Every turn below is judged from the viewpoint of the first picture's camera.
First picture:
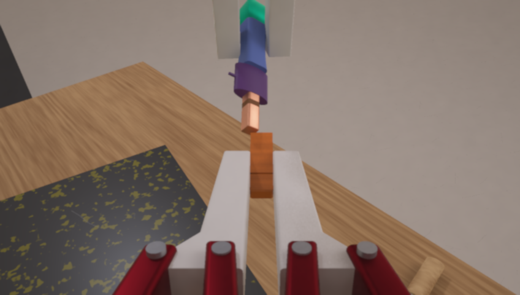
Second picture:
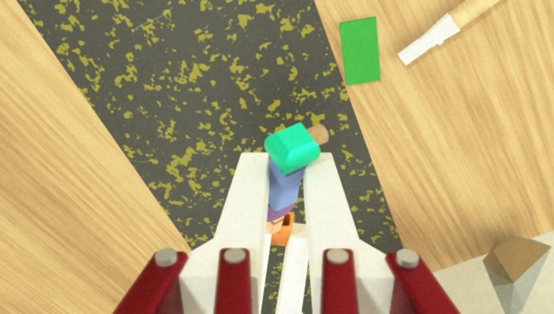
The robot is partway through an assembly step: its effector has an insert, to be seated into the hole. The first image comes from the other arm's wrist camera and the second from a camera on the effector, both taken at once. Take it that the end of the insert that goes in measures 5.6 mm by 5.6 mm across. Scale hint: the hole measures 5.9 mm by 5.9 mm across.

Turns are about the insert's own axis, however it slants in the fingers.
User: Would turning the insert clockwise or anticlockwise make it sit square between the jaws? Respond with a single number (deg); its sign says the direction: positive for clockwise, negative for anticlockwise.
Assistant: -32
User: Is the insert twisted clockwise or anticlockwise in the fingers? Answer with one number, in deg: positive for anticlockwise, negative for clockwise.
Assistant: -32
